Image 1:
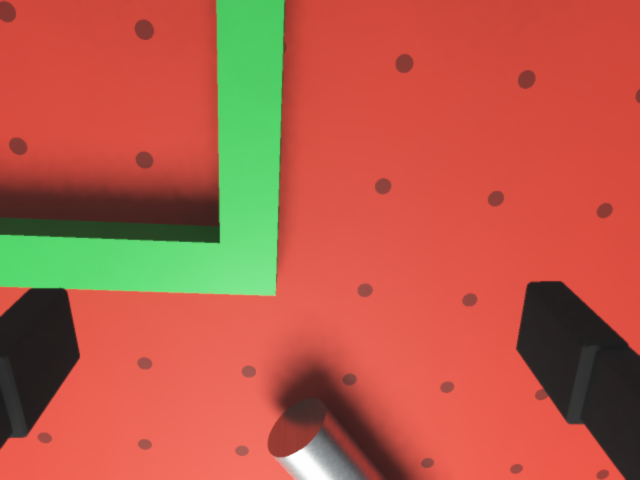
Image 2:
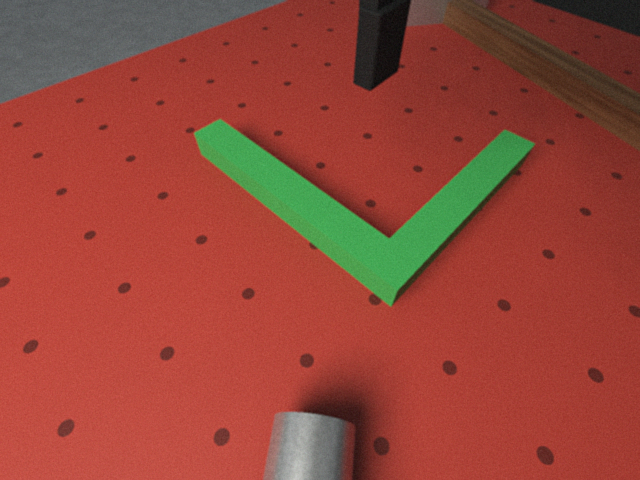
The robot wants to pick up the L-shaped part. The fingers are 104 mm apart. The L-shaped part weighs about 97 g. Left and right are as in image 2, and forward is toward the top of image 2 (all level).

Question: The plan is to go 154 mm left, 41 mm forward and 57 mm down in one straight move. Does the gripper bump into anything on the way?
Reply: No
